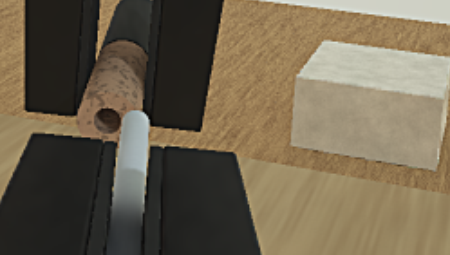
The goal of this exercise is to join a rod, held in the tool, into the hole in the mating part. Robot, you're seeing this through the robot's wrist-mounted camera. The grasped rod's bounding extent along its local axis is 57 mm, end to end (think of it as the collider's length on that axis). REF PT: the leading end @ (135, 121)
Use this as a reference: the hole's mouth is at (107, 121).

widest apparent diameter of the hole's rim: 28 px
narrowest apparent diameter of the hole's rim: 26 px
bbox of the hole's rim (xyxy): [93, 107, 121, 134]
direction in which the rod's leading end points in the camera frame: [0.04, -0.22, 0.97]
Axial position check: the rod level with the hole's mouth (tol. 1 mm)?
no
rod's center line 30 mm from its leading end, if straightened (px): (115, 215)
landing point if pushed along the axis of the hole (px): (142, 91)
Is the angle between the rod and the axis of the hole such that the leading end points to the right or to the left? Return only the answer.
left
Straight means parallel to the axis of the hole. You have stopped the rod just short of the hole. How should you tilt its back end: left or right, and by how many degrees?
Left, 3°
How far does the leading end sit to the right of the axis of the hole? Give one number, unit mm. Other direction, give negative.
4.5
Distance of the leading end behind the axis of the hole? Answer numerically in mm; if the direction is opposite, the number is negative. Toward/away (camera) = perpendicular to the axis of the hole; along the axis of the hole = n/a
-6.7
